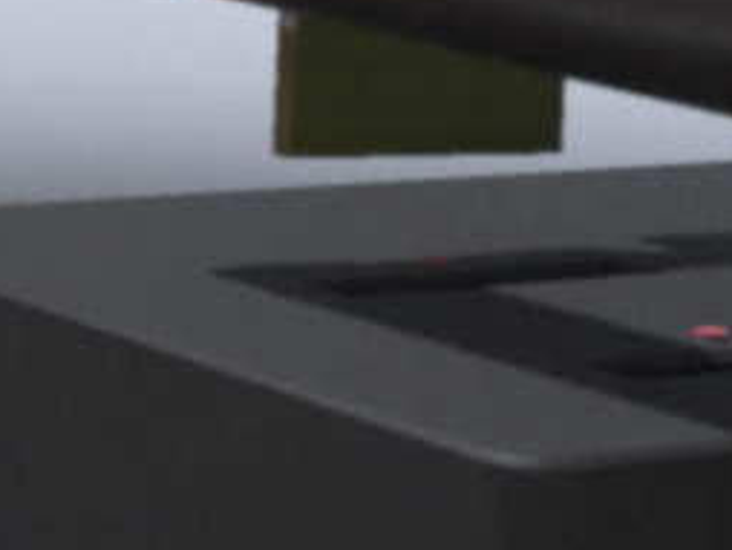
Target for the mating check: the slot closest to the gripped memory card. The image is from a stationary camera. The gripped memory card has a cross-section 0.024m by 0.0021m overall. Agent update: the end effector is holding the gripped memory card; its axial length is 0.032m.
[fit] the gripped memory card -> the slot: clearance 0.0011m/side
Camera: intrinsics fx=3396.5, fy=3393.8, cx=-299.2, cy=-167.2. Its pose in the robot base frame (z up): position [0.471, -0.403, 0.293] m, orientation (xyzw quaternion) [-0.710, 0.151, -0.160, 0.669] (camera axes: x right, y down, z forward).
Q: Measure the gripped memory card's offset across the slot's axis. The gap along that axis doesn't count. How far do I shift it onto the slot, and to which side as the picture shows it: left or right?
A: 5.0 mm to the right
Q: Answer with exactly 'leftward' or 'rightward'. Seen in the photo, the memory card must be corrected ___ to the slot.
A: rightward
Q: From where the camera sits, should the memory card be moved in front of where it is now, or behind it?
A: in front
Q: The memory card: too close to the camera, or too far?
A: Too far
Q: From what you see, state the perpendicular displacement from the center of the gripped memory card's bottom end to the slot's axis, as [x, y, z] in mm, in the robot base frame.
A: [-0.2, -8.3, 0.0]
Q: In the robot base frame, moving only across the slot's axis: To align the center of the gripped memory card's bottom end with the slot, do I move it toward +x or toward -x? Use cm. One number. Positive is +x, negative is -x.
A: -0.02
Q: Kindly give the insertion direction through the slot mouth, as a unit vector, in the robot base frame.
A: [0.00, 0.00, -1.00]
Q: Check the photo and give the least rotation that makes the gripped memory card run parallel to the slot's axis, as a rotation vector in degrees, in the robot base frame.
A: [2, -2, 0]
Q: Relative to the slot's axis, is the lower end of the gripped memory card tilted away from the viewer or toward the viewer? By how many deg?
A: Toward, 3°
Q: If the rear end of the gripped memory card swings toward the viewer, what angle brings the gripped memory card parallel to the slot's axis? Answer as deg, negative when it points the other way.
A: 3
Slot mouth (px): (489, 277)
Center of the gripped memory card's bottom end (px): (419, 155)
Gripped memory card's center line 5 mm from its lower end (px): (422, 84)
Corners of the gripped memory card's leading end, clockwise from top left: (271, 155), (543, 151), (562, 154), (290, 159)
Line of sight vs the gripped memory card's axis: 84°
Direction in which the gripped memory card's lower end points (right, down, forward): [-0.04, 1.00, 0.01]
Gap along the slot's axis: 0.72 cm
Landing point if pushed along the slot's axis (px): (416, 256)
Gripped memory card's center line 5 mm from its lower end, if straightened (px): (422, 84)
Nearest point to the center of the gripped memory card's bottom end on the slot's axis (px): (493, 173)
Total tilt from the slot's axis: 3°
